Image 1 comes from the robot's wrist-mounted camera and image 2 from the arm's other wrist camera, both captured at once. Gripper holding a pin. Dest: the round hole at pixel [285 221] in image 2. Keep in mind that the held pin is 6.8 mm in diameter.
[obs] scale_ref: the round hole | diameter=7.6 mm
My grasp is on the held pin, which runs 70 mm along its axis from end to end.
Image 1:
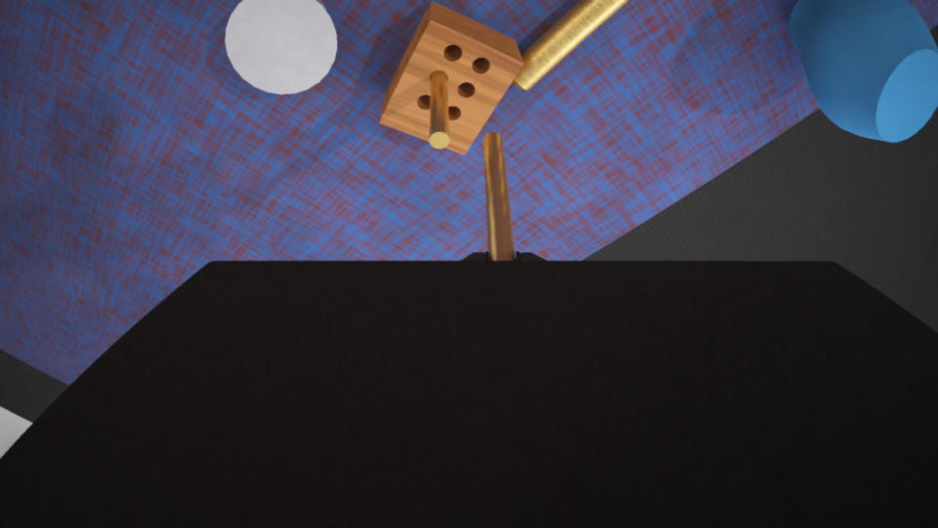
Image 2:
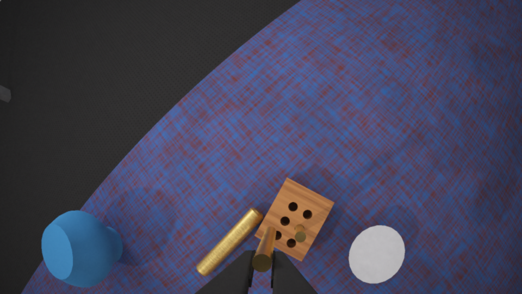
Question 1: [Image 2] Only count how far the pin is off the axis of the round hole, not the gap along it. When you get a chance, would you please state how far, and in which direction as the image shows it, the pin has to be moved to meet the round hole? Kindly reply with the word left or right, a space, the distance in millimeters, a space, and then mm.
right 6.9 mm
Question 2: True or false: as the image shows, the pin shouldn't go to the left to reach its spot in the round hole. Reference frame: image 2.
True
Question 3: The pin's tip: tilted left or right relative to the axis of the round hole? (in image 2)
left
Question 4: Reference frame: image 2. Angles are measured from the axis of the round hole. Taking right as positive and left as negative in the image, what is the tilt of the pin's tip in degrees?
-3°
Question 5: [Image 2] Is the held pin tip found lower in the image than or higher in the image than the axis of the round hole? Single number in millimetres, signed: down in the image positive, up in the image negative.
3.4
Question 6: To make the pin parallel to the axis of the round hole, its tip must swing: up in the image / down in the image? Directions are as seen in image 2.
down
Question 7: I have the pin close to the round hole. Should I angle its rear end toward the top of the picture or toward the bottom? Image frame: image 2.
Top
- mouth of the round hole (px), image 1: (466,90)
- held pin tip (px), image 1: (493,140)
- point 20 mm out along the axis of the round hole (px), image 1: (469,113)
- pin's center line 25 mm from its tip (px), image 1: (496,183)
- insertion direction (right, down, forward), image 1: [-0.06, -0.75, 0.65]
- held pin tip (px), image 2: (270,231)
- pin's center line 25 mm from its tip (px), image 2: (268,239)
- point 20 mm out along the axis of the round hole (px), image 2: (283,223)
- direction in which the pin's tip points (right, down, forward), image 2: [0.08, 0.17, 0.98]
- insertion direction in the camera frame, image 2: [0.14, 0.21, 0.97]
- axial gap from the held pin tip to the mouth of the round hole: 44.8 mm
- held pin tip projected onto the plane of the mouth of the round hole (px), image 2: (276,225)
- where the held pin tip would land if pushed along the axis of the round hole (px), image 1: (482,82)
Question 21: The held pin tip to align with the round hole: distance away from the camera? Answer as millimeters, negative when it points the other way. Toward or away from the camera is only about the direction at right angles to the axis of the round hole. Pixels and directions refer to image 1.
2.6
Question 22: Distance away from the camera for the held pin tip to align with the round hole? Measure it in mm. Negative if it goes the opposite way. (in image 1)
2.6
